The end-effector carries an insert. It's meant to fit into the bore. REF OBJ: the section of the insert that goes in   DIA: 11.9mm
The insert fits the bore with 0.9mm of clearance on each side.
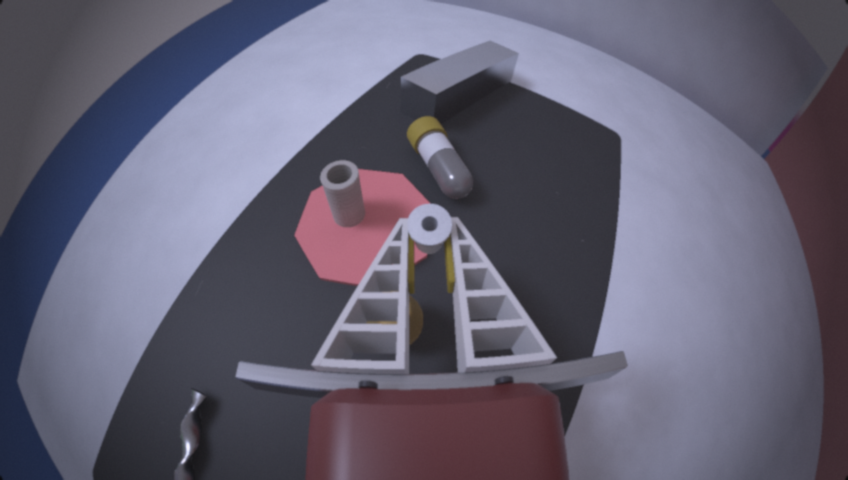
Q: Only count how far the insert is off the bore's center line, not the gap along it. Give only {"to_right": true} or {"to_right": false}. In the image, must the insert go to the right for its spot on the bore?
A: {"to_right": false}
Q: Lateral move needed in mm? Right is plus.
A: -37.9 mm
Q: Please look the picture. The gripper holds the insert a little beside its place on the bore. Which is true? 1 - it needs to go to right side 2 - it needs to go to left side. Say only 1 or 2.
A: 2
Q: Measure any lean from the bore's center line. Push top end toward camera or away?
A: away
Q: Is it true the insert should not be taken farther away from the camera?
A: No
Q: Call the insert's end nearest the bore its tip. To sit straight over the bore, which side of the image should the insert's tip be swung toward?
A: Left
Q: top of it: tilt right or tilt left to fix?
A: right
